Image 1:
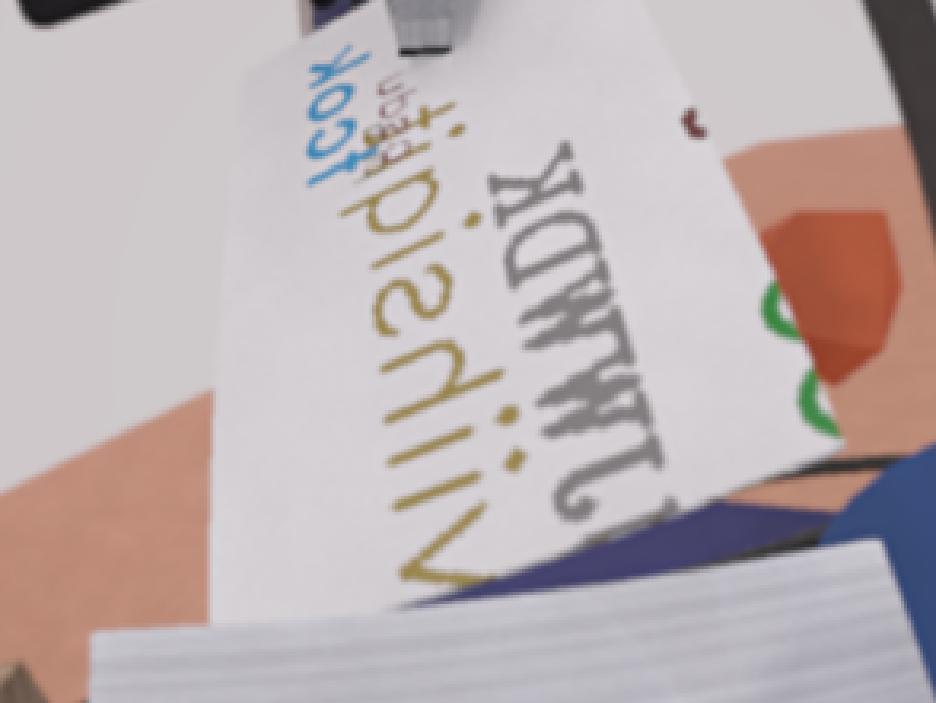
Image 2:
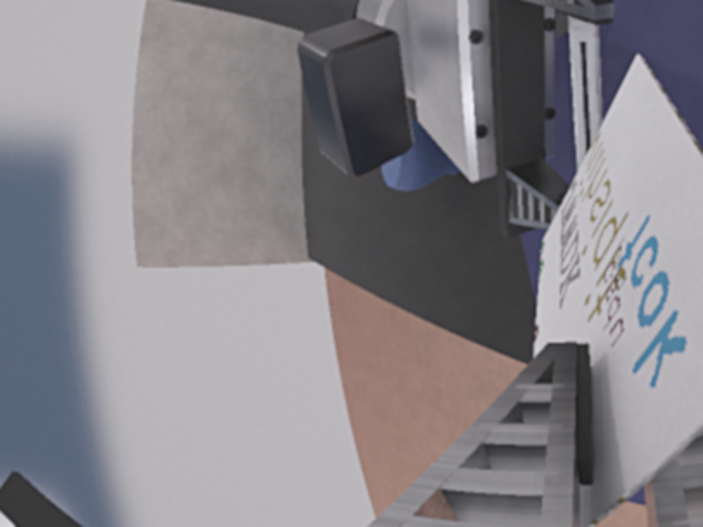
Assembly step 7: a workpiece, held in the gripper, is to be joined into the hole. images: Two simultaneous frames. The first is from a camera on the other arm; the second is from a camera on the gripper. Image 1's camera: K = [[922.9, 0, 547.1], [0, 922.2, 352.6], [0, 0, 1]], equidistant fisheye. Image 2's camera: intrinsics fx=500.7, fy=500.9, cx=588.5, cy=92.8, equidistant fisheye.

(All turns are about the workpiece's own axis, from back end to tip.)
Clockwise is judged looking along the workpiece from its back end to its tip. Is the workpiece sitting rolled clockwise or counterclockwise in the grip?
Clockwise
